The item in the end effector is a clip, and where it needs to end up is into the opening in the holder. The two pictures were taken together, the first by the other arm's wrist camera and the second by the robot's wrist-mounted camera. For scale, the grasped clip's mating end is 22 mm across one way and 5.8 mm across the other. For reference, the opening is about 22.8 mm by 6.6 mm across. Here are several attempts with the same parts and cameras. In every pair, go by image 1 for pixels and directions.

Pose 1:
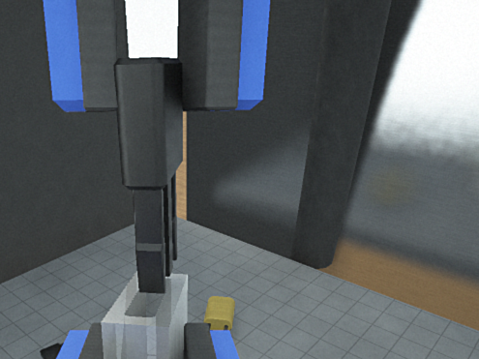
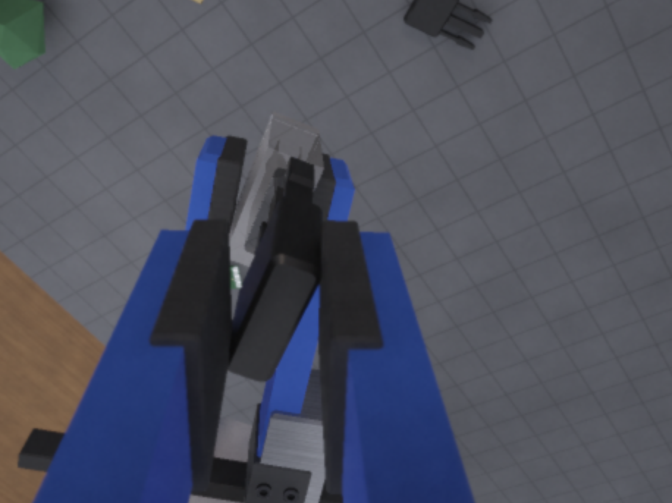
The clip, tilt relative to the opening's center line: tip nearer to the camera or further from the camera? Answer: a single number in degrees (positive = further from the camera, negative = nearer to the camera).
6
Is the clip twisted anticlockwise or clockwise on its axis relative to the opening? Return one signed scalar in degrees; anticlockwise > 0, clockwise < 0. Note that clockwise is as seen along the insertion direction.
0
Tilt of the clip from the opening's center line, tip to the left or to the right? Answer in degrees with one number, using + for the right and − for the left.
1
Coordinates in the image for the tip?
(159, 273)
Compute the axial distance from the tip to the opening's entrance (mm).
3 mm

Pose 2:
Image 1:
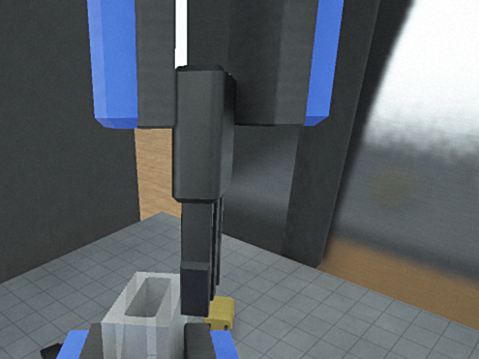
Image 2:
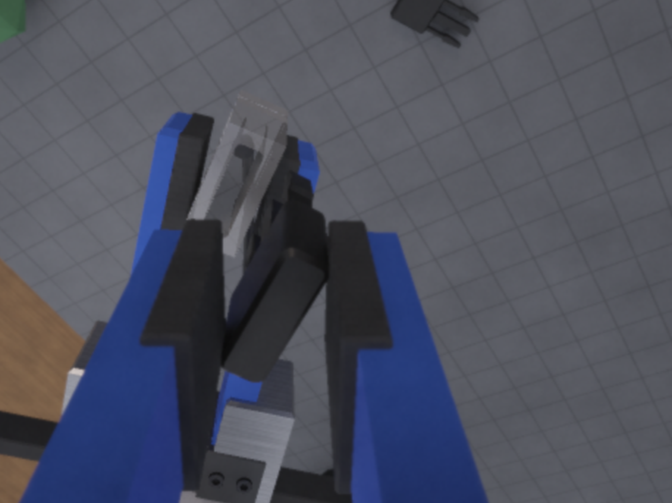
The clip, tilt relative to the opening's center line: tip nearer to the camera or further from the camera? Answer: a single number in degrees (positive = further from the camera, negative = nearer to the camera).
0
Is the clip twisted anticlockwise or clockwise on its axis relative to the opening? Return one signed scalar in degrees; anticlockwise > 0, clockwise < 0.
-4
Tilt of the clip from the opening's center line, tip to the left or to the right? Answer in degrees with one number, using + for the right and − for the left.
0
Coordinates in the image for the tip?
(201, 297)
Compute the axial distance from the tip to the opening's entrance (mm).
0 mm

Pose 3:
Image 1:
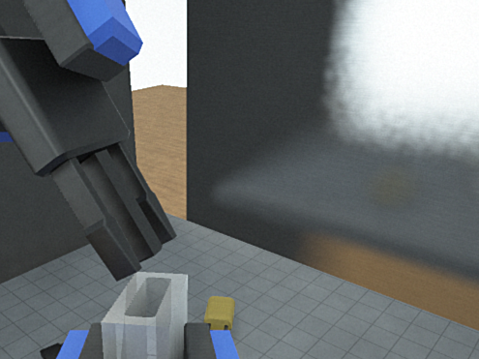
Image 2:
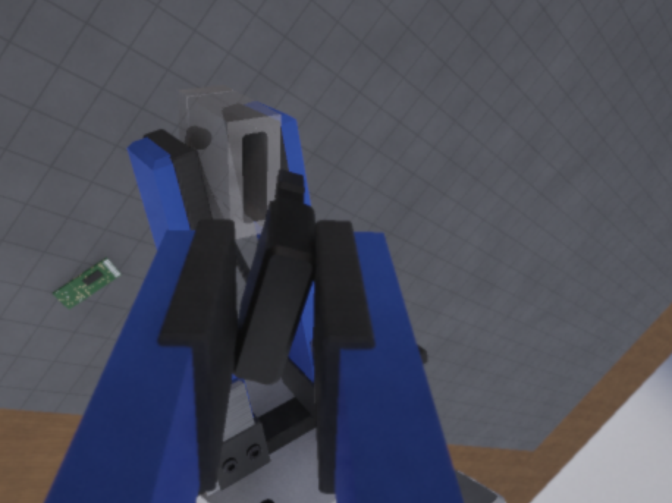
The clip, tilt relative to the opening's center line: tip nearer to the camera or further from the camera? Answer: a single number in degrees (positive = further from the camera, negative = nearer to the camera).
-9
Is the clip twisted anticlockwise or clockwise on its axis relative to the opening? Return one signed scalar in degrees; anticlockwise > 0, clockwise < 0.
-15
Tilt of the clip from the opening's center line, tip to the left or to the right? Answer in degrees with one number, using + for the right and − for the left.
29
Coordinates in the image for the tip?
(148, 257)
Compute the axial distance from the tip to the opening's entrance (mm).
11 mm
